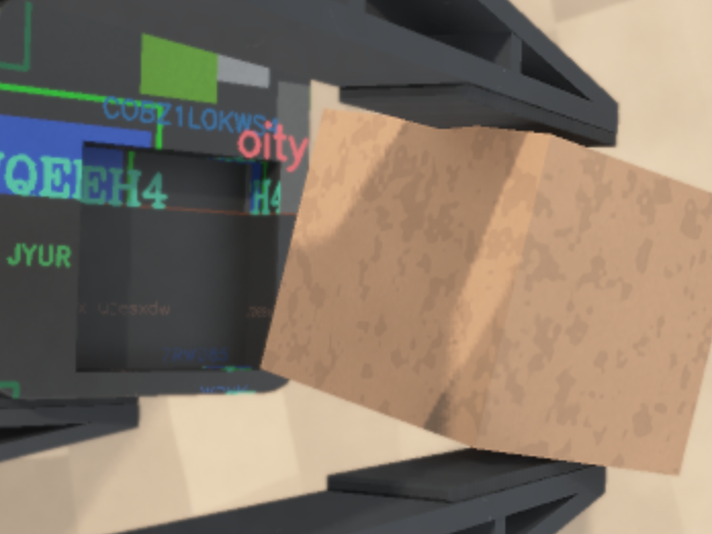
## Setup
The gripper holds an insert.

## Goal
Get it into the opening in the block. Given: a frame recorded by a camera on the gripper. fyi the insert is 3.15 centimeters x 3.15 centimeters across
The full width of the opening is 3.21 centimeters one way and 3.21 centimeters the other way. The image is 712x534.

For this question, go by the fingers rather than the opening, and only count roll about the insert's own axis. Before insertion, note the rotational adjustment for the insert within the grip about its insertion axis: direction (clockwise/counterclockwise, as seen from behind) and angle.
Counterclockwise, 9°
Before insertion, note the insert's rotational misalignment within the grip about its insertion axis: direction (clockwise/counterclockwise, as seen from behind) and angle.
Clockwise, 9°
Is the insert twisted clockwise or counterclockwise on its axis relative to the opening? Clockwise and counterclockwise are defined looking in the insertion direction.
Clockwise
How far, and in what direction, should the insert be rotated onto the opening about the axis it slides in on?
9 degrees counterclockwise
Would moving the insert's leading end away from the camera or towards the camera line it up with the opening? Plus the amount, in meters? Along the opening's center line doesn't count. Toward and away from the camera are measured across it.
Towards, 0.0051 m
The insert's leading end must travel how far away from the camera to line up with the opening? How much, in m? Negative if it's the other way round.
-0.0051
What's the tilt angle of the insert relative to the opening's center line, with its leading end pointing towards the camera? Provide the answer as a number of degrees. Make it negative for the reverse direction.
0
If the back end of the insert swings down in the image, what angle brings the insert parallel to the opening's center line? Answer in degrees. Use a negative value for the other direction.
-8
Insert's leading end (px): (395, 263)
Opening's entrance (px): (183, 261)
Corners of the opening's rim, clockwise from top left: (82, 140), (281, 161), (274, 370), (75, 372)
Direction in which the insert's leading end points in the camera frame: [-0.67, -0.16, 0.73]
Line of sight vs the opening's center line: 29°
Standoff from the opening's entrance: 0.0441 m
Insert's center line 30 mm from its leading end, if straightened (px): (561, 265)
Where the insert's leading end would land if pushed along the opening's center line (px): (214, 261)
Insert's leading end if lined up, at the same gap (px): (362, 263)
